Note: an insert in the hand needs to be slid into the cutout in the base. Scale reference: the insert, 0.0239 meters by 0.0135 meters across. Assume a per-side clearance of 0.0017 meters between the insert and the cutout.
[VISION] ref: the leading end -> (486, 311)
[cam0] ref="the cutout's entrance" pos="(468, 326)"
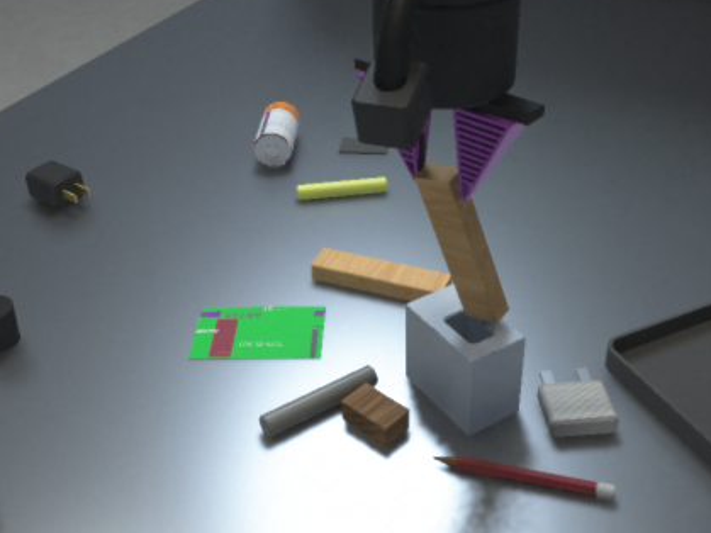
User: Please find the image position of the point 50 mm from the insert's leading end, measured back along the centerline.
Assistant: (462, 243)

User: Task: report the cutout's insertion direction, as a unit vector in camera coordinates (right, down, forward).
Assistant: [0.04, 0.81, 0.58]

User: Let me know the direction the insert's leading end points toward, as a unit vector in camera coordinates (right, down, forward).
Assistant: [0.35, 0.77, 0.54]

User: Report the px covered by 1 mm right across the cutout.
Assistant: 1.8

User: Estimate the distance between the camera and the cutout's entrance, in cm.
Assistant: 54.6 cm

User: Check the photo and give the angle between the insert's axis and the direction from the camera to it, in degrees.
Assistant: 51°

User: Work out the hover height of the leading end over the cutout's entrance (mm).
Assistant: 5 mm

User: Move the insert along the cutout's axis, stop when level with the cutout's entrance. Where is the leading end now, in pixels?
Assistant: (486, 318)

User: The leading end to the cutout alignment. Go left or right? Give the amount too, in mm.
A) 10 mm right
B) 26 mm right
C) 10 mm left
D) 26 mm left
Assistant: C

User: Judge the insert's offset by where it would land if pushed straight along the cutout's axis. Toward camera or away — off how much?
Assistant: 8 mm away from the camera.

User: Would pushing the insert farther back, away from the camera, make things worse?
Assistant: Yes

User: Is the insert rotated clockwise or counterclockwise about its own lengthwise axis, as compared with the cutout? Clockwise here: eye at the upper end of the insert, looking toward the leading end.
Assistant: Counterclockwise

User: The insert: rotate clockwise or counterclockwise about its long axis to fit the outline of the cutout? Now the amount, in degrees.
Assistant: Clockwise, 15°

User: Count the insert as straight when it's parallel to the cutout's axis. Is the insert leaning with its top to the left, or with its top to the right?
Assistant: Top to the left
